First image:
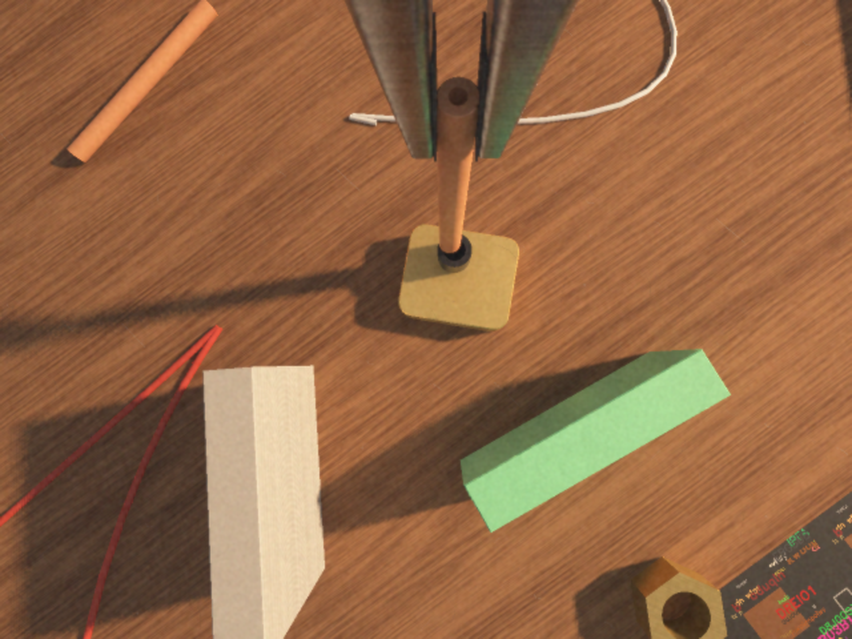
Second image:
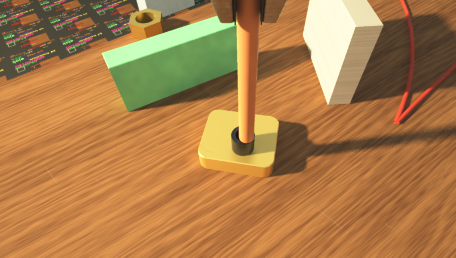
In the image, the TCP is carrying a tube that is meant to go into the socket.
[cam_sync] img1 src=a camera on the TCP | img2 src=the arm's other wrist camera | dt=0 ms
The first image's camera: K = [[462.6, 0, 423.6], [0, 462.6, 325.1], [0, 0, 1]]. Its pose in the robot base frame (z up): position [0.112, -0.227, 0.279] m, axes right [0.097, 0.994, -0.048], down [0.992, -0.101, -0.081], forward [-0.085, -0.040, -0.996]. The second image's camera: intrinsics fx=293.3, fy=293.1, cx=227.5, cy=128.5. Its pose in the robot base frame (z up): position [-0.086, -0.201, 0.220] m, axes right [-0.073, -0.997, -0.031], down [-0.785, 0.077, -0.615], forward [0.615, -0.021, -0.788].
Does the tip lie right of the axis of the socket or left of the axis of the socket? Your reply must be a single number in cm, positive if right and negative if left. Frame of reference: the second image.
0.28
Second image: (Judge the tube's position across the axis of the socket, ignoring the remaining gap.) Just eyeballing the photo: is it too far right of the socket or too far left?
It's too far right.
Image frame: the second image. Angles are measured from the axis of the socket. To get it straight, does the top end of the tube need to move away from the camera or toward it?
Away
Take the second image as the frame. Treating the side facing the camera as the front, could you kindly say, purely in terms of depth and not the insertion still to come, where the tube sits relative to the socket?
In front of it
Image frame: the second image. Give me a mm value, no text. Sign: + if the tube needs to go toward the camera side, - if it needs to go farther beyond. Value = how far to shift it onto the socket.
-3.5
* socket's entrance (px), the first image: (454, 250)
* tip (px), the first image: (449, 242)
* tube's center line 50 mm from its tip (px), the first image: (451, 207)
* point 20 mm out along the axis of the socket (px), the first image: (455, 240)
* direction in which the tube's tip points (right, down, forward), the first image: [0.04, 0.12, 0.99]
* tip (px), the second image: (246, 136)
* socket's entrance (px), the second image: (242, 134)
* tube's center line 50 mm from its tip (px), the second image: (247, 92)
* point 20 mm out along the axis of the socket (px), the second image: (243, 118)
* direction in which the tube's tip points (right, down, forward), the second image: [0.04, 0.58, 0.81]
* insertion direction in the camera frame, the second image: [0.03, 0.61, 0.79]
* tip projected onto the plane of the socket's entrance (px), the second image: (246, 138)
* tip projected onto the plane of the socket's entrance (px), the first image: (449, 243)
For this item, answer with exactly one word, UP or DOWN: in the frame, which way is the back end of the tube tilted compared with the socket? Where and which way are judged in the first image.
UP
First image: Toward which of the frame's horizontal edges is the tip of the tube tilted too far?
Toward the bottom edge
